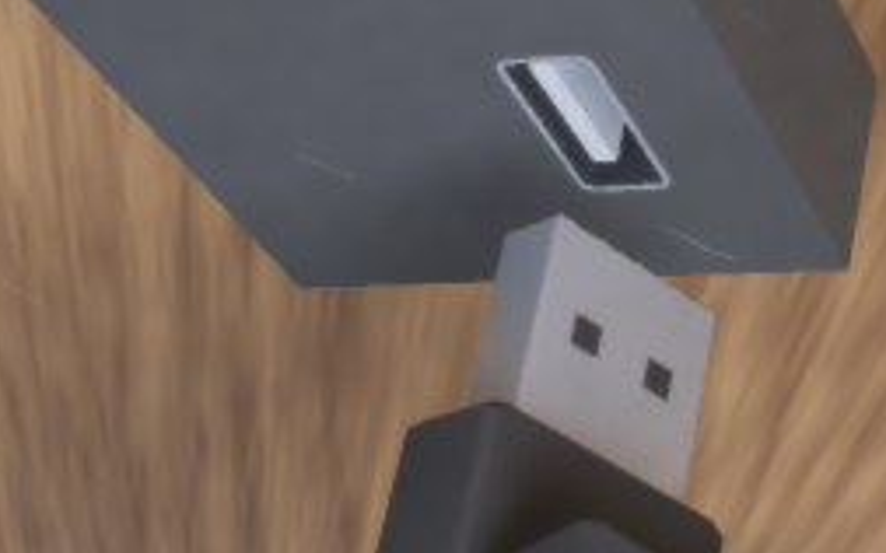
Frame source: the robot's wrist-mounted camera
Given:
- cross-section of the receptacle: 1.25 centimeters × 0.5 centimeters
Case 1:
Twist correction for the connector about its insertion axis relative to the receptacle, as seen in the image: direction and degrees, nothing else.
clockwise 24°
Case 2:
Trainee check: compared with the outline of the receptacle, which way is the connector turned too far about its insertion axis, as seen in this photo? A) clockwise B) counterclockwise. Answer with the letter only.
B
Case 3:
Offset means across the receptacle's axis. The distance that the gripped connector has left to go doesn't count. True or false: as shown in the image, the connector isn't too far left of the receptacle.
True
